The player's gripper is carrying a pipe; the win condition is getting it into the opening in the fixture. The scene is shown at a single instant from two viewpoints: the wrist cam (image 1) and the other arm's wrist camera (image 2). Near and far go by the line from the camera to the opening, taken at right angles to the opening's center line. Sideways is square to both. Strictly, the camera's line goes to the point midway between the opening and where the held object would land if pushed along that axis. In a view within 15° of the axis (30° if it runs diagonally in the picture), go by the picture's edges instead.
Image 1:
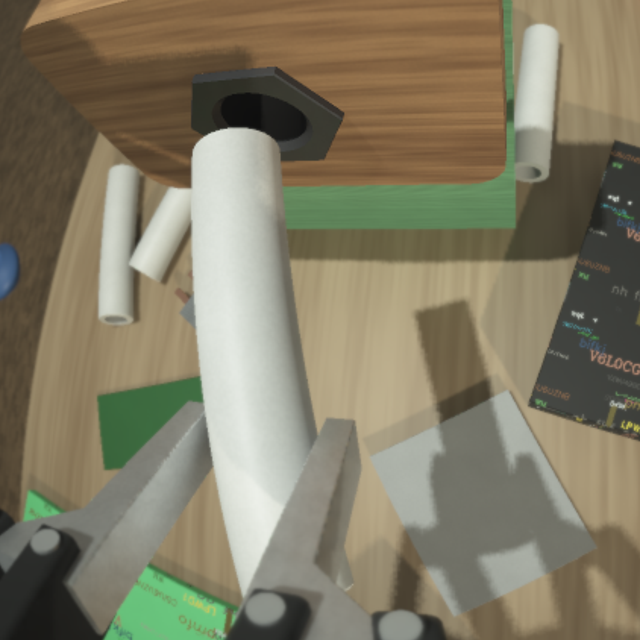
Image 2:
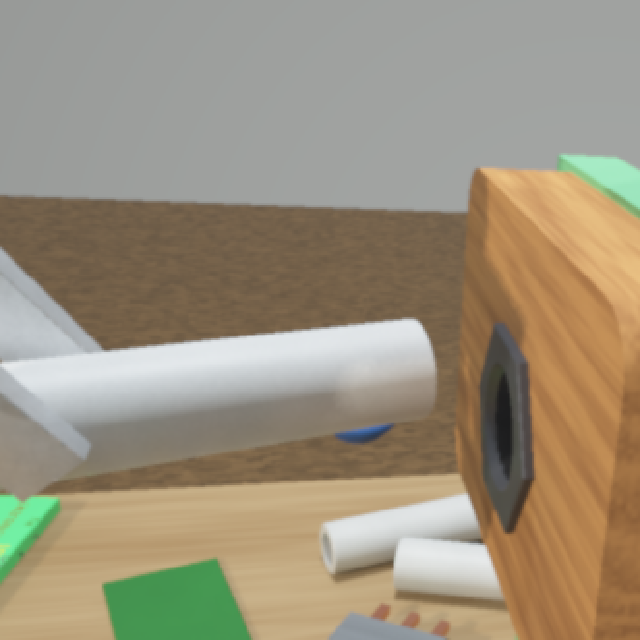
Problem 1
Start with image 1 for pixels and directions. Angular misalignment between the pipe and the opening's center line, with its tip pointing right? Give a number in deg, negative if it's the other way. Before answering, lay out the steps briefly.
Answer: Tip at [236, 155]
50 mm back along its center line: [254, 378]
If it were straight, that would be at [194, 381]
The difference has a component of 57.9 px right
At about 5.07 px/mm, that's 57.9 / 5.07 = 11.4 mm
Its back end leans asin(11.4 / 50) = 13° that way, so its tip points left
Answer: -13
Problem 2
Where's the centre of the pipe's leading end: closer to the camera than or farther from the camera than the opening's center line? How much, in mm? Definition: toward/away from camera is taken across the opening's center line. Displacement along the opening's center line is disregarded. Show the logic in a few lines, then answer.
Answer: Image 1: tip at [236, 155], opening at [261, 124]
Image 2: tip at [415, 369], opening at [498, 426]
Let g be the gap along the axis, d the offset away from image 1's camera, and s the offset to the right in image 1
s ≈ -4.3 mm
In image 1 it looks 8.1 mm out along the axis: 0.86 g + 0.51 d + 0.01 s = 8.1
In image 2 it looks -12.5 mm across the axis (down is positive): 0.52 d + 0.86 s = -12.5
Solving: g = 19.5 mm, d = -16.9 mm
Answer: 16.9 mm closer
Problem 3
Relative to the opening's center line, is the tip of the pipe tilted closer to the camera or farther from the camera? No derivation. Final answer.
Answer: Farther
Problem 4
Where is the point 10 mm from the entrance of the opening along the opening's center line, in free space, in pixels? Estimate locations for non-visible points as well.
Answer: [253, 156]
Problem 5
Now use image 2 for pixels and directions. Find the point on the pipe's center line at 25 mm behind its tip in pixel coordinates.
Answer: [292, 386]
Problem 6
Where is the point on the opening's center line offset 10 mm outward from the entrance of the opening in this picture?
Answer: [453, 428]
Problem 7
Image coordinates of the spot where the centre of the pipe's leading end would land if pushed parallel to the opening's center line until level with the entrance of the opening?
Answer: [508, 366]
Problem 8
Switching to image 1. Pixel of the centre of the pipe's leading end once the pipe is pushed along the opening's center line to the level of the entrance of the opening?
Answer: [255, 85]
